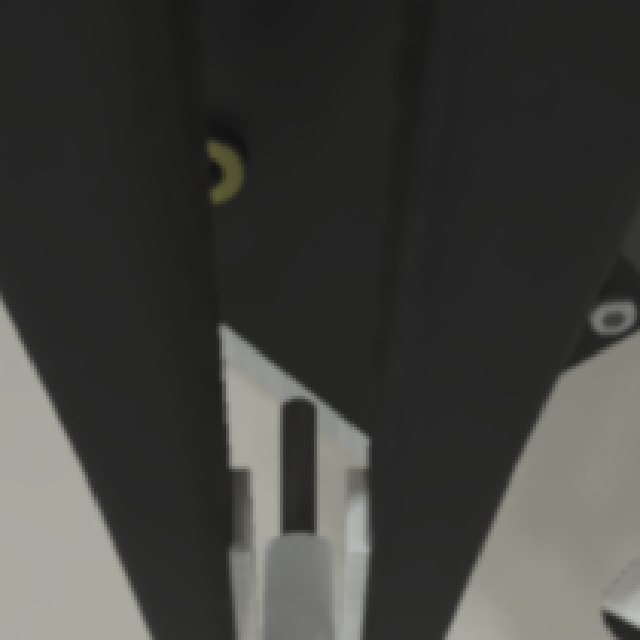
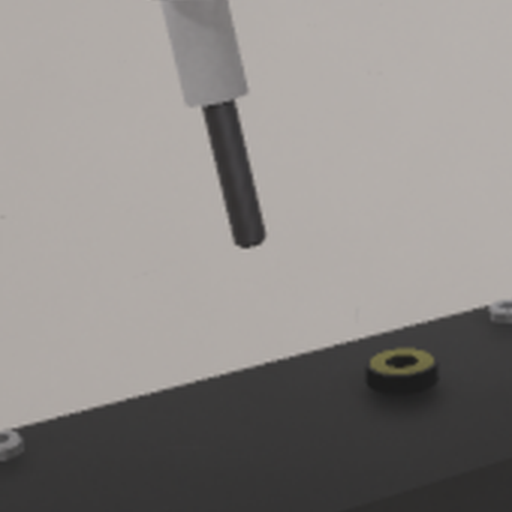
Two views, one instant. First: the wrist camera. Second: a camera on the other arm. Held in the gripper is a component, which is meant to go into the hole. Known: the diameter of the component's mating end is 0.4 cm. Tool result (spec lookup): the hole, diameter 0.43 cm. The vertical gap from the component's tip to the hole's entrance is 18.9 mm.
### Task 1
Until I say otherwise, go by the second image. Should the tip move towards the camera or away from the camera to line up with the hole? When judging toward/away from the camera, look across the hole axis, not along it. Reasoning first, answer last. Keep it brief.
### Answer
The second image: tip at [251, 244], hole at [401, 361]
The first image: tip at [298, 404], hole at [204, 173]
Let g be the gap along the axis, d the offset away from the second image's camera, and s the offset to the right in the second image
s ≈ -17.3 mm
In the second image it looks 15.0 mm out along the axis: 0.92 g + 0.39 d + 0.02 s = 15.0
In the first image it looks 10.6 mm across the axis (right is positive): -0.94 d - 0.33 s = 10.6
Solving: g = 18.9 mm, d = -5.2 mm
Final answer: away
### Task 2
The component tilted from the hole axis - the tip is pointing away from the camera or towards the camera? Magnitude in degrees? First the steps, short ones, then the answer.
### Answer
If it were straight, the component would be seen about 72° from end-on
It's seen about 76° from end-on
Its tail end leans 76 - 72 = 4° away from the camera, so its tip points towards the camera
Final answer: towards, 4 degrees
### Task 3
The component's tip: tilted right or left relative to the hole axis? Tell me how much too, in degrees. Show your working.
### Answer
Tip at [251, 244]
20 mm back along its center line: [213, 81]
If it were straight, that would be at [236, 80]
The difference has a component of 23.8 px left
At about 8.73 px/mm, that's 23.8 / 8.73 = 2.7 mm
Its tail end leans asin(2.7 / 20) = 8° that way, so its tip points right
Final answer: right, 8 degrees
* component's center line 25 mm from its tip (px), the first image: [298, 610]
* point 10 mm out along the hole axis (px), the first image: [204, 239]
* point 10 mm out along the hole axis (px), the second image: [397, 288]
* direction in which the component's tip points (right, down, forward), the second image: [0.19, 0.94, 0.30]
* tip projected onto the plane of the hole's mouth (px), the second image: [264, 388]
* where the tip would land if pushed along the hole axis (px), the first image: [294, 280]
